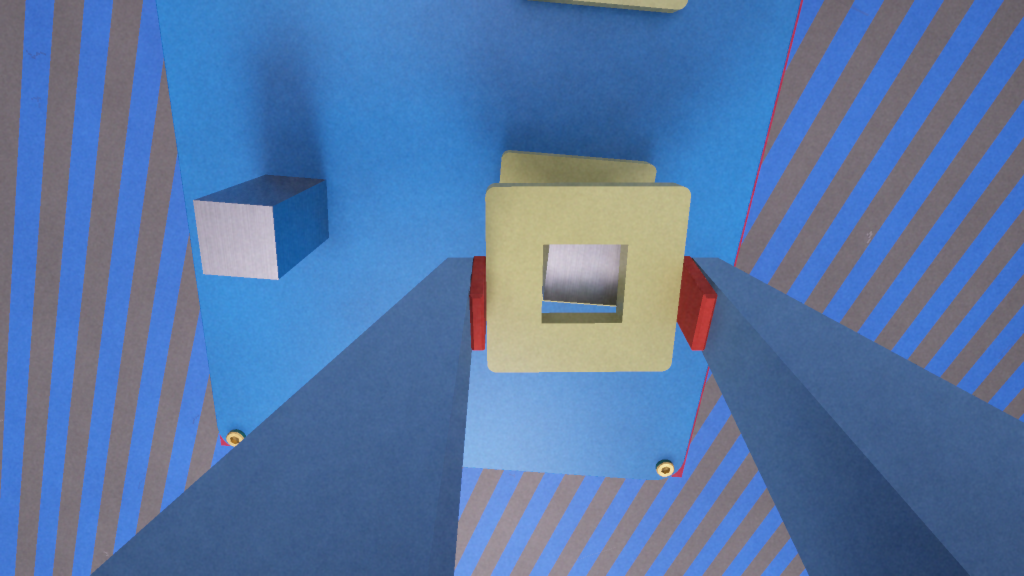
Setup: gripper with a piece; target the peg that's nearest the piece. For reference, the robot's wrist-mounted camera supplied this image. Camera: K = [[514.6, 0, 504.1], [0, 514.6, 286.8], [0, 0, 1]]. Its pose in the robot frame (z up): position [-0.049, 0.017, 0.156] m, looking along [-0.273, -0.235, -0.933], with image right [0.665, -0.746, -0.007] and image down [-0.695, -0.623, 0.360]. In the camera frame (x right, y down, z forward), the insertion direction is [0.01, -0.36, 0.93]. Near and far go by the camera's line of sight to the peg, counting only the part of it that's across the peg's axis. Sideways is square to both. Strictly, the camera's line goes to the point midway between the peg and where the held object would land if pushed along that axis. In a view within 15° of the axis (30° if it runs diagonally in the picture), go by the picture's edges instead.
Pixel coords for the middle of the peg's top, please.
(584, 268)
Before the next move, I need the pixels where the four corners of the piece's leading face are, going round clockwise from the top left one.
(485, 182), (681, 182), (662, 358), (487, 359)
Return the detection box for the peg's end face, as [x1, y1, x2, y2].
[543, 228, 628, 305]
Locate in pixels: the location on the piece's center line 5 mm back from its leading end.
(583, 284)
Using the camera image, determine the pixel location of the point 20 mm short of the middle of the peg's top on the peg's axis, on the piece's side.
(603, 311)
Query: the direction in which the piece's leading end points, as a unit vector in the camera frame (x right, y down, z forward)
[-0.01, -0.32, 0.95]
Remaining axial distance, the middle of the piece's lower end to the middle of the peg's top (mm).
1.1 mm
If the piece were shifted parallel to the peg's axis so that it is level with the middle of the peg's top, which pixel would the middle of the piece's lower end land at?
(578, 273)
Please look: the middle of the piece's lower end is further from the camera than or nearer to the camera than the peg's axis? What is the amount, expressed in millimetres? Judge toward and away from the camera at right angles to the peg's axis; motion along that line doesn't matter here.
Further, 0.6 mm
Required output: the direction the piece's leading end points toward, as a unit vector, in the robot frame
[-0.04, -0.01, -1.00]
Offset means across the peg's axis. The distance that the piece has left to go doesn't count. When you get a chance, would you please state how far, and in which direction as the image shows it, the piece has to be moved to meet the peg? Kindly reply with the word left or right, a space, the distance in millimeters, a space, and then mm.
right 1.5 mm
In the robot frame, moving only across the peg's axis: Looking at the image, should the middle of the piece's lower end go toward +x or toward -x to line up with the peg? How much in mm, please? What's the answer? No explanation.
+x, 1.6 mm
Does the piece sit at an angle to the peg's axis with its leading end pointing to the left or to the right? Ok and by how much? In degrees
Left, 2°
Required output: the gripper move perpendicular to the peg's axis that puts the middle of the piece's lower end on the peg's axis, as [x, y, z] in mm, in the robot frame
[1.6, -0.1, 0.0]
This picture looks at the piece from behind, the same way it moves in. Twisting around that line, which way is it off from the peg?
Counterclockwise.
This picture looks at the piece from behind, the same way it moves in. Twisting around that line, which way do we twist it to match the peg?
Clockwise.
